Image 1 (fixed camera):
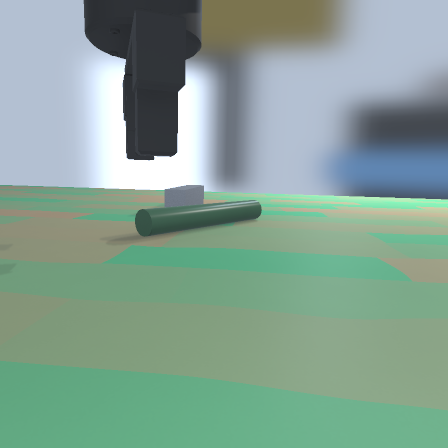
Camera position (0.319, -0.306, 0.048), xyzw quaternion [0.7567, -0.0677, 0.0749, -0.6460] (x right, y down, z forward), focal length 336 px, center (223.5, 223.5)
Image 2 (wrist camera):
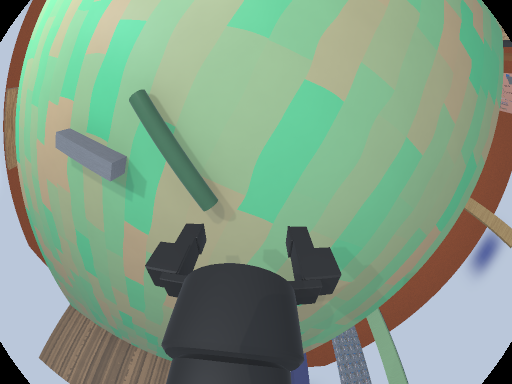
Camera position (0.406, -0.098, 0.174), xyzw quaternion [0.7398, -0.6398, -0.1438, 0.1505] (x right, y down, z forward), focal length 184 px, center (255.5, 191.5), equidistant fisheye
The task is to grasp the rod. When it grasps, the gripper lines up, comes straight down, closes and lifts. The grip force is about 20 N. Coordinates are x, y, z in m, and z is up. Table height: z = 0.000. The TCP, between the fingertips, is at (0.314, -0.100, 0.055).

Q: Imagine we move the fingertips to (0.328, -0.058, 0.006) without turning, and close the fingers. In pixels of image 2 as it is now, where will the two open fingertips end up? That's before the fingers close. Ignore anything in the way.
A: (179, 187) and (241, 188)

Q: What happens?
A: It's held firmly, and lifts cleanly.

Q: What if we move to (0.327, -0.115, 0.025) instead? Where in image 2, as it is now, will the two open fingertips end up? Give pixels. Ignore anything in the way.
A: (229, 205) and (300, 206)
